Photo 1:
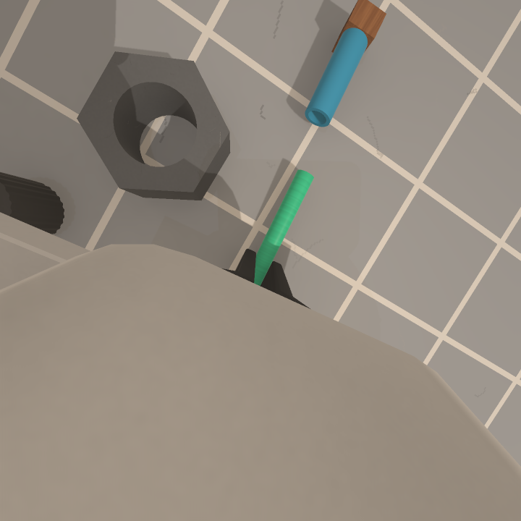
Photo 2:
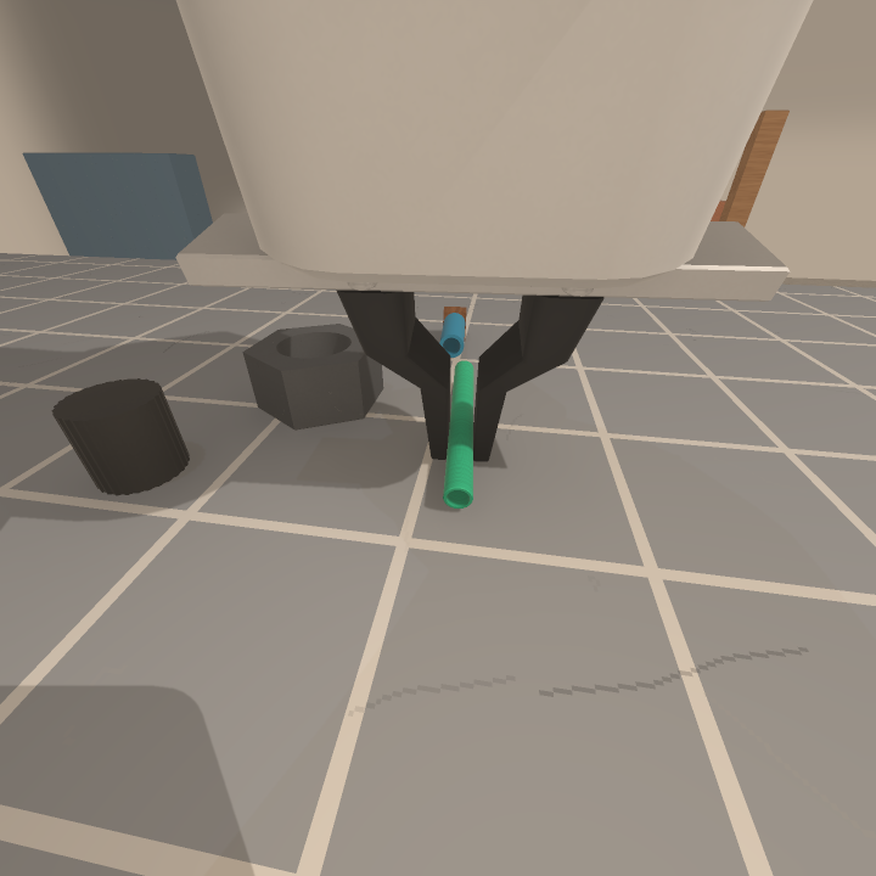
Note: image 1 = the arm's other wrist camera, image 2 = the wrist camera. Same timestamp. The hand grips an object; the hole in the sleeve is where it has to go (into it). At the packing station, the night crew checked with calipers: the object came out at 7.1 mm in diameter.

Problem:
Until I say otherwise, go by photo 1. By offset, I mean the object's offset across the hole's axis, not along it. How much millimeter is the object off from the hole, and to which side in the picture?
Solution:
5.4 mm to the right

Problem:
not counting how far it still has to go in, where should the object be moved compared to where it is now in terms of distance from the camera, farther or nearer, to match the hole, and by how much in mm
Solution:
nearer, 2.0 mm

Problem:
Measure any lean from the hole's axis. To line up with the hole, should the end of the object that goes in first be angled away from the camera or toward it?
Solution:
away
